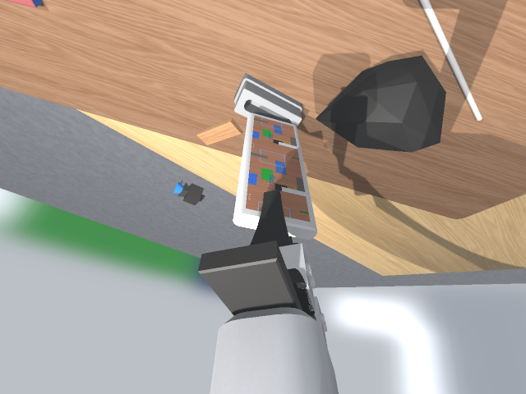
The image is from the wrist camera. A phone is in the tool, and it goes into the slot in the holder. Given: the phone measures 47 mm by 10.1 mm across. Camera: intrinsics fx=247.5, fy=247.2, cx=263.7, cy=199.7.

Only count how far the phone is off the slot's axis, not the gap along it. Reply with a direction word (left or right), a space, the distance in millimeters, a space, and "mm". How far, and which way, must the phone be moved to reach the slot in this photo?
left 3.9 mm

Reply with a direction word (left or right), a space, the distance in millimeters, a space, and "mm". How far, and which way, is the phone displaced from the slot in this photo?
right 3.9 mm

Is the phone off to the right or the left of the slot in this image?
The right

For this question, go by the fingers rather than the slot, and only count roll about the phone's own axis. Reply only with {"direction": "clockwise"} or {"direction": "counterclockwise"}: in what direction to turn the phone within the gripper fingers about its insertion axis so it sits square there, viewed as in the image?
{"direction": "counterclockwise"}

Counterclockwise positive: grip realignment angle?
+32°

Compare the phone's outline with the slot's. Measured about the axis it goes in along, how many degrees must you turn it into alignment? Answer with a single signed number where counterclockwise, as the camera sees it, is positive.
-11 degrees

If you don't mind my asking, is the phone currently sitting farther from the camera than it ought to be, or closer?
farther

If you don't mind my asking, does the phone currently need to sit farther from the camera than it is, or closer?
closer

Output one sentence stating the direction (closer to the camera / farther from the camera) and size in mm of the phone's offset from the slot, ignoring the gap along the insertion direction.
The phone is 4.6 mm farther from the camera.

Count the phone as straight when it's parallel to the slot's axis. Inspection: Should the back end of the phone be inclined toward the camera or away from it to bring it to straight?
The back end should be inclined 3° away from the camera.

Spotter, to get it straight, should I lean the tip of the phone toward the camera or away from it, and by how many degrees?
Toward the camera, 3°
